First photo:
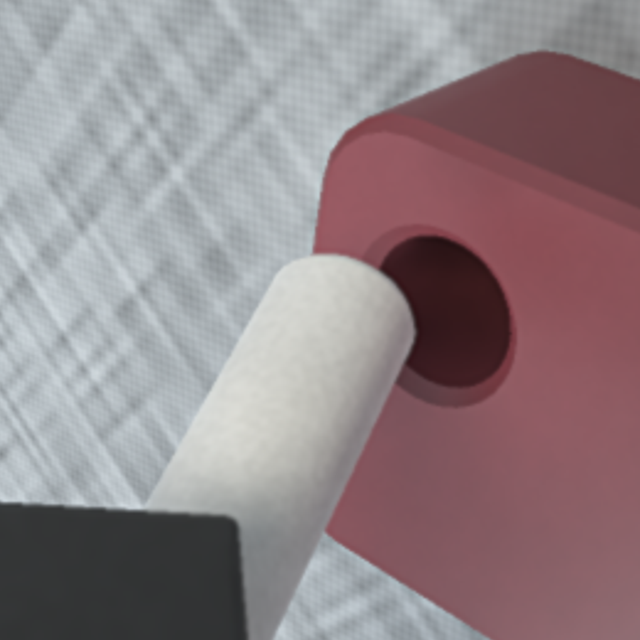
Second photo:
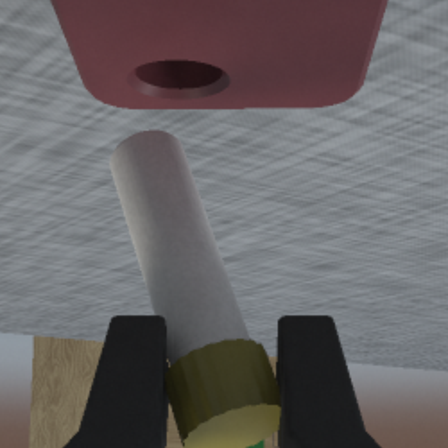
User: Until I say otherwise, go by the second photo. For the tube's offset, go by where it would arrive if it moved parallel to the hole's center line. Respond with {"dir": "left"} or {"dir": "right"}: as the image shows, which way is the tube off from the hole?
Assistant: {"dir": "left"}
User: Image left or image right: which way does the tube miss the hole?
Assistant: Image left
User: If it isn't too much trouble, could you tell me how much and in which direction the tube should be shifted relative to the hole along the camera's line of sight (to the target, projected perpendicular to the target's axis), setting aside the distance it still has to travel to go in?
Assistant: 1.5 mm toward the camera
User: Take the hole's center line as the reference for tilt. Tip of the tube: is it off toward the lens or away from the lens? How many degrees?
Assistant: Away from the lens, 20°
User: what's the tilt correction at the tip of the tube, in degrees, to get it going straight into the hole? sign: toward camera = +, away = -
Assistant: +20°
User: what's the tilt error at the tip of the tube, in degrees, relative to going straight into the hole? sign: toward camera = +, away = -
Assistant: -20°
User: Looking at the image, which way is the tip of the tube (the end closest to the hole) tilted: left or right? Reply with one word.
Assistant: left
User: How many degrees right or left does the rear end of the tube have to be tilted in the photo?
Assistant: 15° left.
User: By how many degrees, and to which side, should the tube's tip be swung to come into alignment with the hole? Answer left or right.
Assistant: 15 degrees, right
